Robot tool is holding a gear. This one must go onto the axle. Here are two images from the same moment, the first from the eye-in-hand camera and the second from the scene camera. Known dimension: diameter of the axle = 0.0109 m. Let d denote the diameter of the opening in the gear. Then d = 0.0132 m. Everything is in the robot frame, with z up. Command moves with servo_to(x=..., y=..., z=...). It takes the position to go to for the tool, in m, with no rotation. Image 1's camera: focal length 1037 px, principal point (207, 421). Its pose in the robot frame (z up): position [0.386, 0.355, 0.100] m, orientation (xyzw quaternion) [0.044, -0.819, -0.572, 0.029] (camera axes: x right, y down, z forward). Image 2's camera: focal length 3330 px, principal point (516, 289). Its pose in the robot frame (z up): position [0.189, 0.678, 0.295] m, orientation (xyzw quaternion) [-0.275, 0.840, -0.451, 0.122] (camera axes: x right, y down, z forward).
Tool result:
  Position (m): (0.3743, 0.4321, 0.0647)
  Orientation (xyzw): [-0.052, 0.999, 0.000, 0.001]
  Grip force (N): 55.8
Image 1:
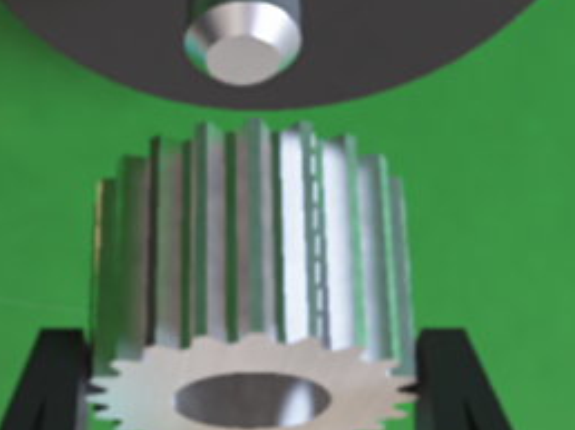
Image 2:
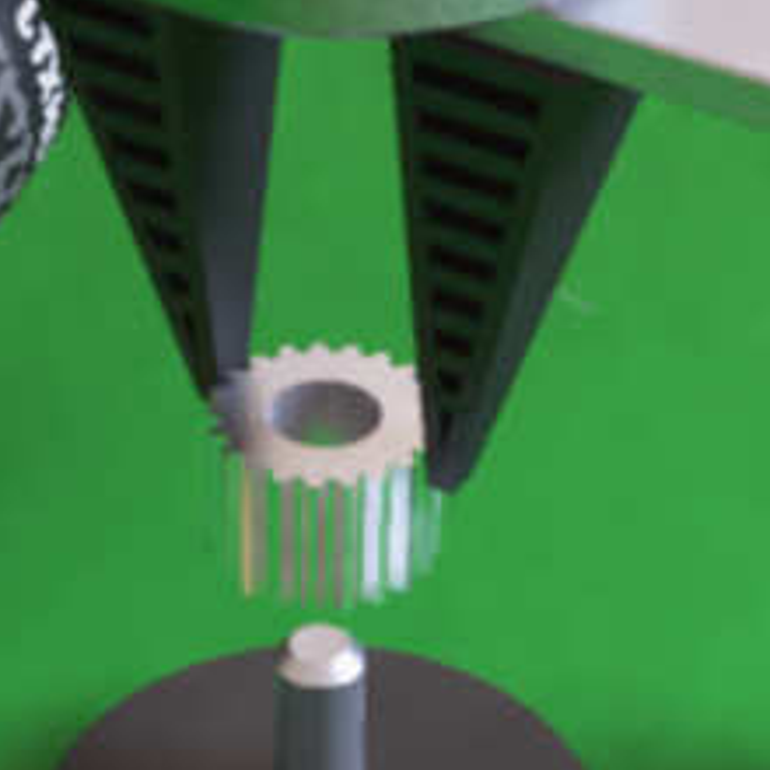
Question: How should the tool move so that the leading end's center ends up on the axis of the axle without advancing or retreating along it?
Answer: servo_to(x=0.3746, y=0.4321, z=0.0647)
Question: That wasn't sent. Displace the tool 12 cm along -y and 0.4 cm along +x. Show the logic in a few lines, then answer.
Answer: Now at (0.3743, 0.4321, 0.0647)
Move by (0.0040, -0.1200, 0.0000)
x: 0.3743 + 0.0040 = 0.3783
y: 0.4321 - 0.1200 = 0.3121
z: 0.0647 + 0.0000 = 0.0647
So: servo_to(x=0.3783, y=0.3121, z=0.0647)
